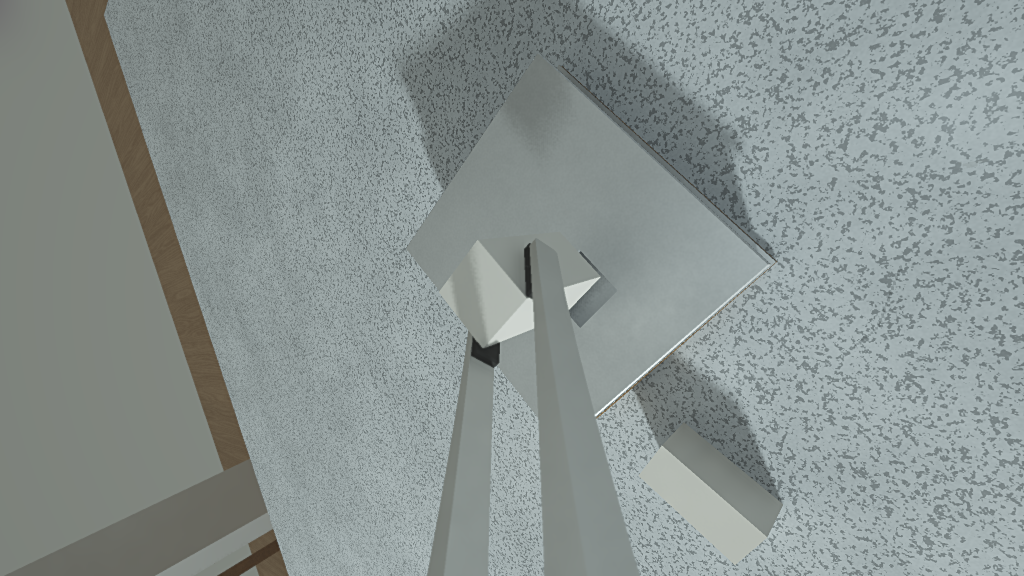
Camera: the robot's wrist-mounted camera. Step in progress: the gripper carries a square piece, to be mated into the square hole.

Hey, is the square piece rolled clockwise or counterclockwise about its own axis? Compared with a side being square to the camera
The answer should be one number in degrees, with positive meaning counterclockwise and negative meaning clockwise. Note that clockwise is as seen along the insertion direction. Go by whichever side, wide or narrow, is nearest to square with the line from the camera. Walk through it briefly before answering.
Across its tip, its midline runs from (541, 253) to (580, 297)
Square to the camera, that would run from (553, 245) to (568, 304)
So it's rolled about 31° counterclockwise
Answer: 31
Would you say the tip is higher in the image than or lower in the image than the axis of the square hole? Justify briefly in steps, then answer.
Tip at (560, 275), square hole at (579, 289)
Gap along the axis ≈ 16.5 mm
Pushed straight in, it lands at (585, 271)
Its miss has a component of 16.4 px up in the image
Scale that way ≈ 3.31 px/mm
Offset = 16.4 / 3.31 = 5.0 mm
Answer: higher
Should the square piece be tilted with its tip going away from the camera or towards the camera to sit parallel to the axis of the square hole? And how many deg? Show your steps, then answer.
If it were straight, the square piece would be seen about 27° from end-on
It's seen about 29° from end-on
Its back end leans 29 - 27 = 2° away from the camera, so its tip points towards the camera
Answer: away, 2°
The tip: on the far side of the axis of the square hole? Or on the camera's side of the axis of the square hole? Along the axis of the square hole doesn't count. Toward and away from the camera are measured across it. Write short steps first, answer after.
Tip at (560, 275), square hole at (579, 289)
Gap along the axis ≈ 16.5 mm
Pushed straight in, it lands at (585, 271)
Its miss has a component of 9.1 px towards the camera
Scale that way ≈ 3.03 px/mm
Offset = 9.1 / 3.03 = 3.0 mm
Answer: camera's side
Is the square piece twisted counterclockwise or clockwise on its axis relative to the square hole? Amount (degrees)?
clockwise, 1°
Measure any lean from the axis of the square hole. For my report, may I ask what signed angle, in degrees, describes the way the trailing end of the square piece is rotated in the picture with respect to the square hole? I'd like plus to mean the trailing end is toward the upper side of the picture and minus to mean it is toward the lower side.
-3°
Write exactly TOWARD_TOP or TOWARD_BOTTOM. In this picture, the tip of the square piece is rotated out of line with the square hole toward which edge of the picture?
TOWARD_TOP
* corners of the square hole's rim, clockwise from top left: (579, 249), (617, 290), (580, 328), (545, 287)
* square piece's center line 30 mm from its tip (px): (496, 291)
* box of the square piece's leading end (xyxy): [524, 231, 600, 317]
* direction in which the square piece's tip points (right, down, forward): [0.56, -0.14, 0.82]
